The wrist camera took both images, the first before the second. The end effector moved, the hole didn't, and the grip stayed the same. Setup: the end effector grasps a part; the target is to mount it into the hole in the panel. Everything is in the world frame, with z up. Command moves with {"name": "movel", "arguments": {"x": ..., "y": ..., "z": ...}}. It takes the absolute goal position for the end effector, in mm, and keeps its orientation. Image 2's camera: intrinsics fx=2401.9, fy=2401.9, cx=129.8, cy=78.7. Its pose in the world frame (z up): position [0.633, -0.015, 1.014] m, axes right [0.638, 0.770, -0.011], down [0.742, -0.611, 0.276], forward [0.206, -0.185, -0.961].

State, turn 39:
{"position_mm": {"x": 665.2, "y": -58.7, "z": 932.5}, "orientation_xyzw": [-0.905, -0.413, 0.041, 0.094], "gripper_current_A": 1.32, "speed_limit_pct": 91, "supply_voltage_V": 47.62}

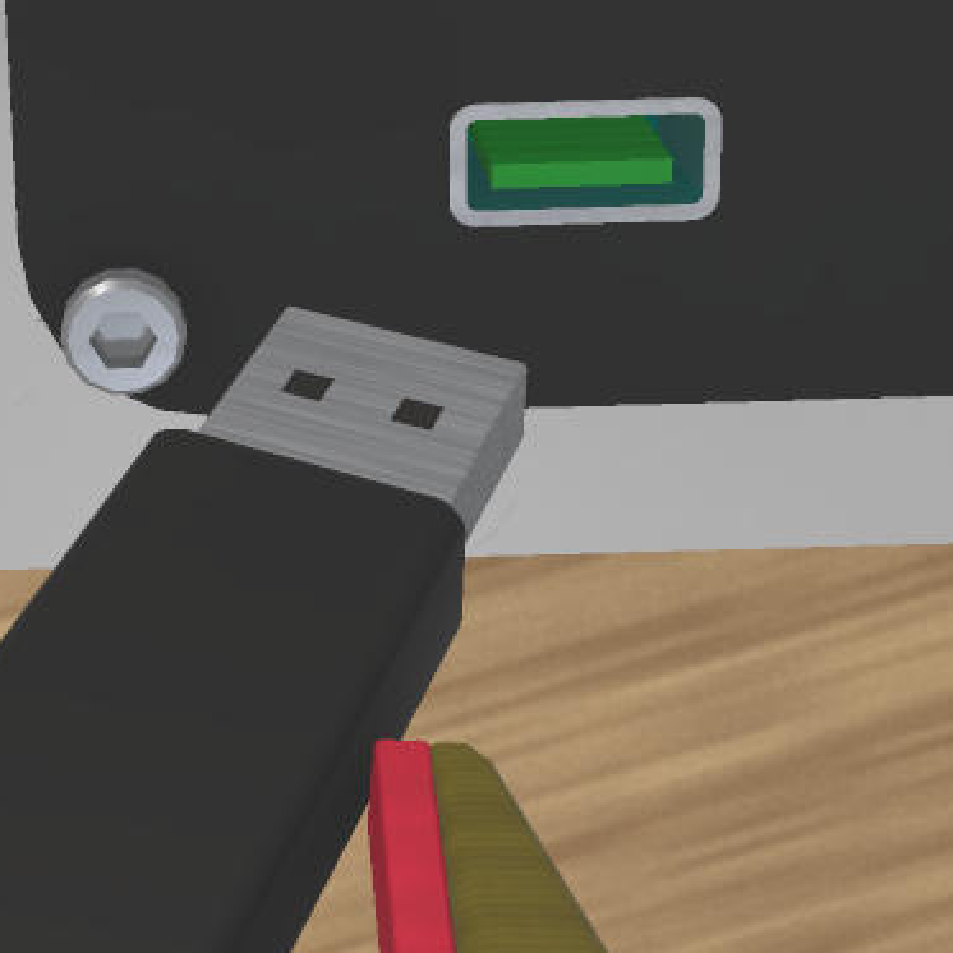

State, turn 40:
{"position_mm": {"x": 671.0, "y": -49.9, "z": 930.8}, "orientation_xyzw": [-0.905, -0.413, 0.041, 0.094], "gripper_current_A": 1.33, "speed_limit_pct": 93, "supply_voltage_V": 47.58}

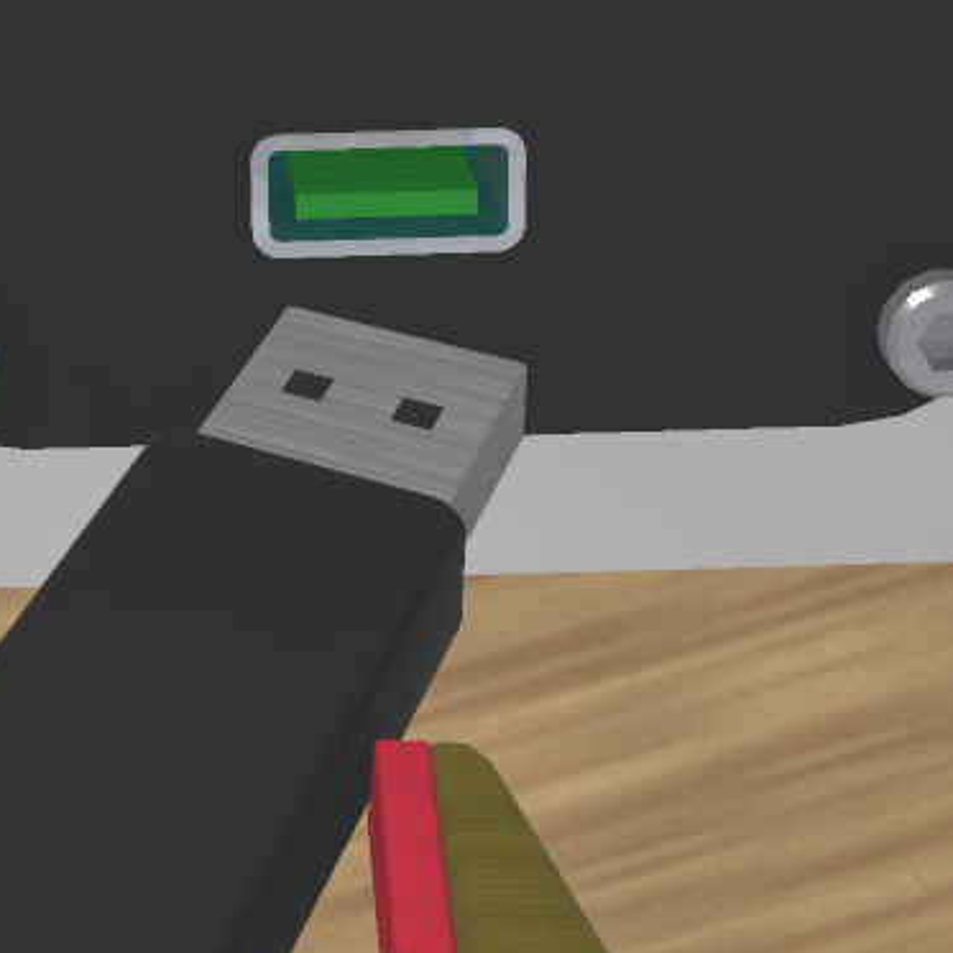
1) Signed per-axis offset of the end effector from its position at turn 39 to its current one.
{"x": 5.8, "y": 8.8, "z": -1.7}

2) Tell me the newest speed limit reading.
93%

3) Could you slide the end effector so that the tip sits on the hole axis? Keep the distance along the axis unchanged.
{"name": "movel", "arguments": {"x": 667.9, "y": -46.9, "z": 930.8}}
